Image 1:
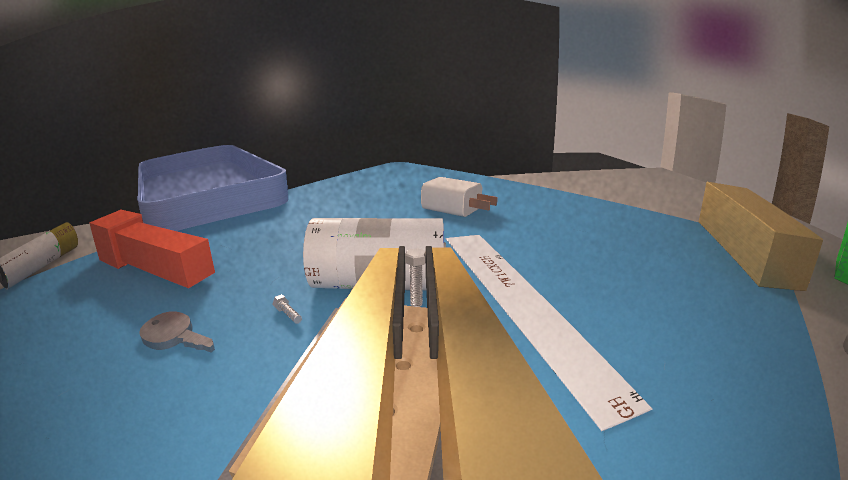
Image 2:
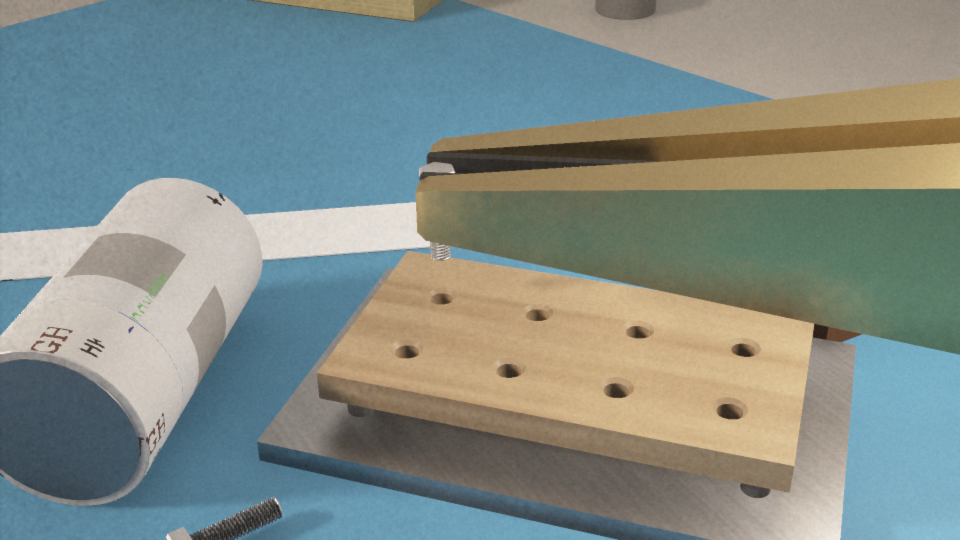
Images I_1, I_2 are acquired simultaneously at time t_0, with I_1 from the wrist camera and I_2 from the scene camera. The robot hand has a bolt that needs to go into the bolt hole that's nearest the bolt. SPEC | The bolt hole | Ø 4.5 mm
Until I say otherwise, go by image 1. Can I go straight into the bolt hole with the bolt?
Yes. It's lined up and straight, so guide it straight in.
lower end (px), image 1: [416, 304]
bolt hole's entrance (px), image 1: [416, 327]
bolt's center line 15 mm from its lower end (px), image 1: [415, 263]
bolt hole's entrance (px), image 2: [441, 296]
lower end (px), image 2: [440, 256]
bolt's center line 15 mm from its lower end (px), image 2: [437, 186]
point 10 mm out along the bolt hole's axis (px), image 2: [439, 252]
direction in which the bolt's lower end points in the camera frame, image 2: [0.02, 0.85, 0.53]
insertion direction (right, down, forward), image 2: [0.01, 0.85, 0.52]
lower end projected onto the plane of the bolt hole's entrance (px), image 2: [442, 296]
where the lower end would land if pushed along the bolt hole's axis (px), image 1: [416, 327]
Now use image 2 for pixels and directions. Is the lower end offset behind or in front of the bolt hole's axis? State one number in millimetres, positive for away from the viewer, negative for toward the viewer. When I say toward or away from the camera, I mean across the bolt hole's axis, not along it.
0.0
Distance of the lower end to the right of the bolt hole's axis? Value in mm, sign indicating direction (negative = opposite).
+0.1
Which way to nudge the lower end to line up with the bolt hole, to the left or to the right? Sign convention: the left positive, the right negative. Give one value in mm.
+0.1
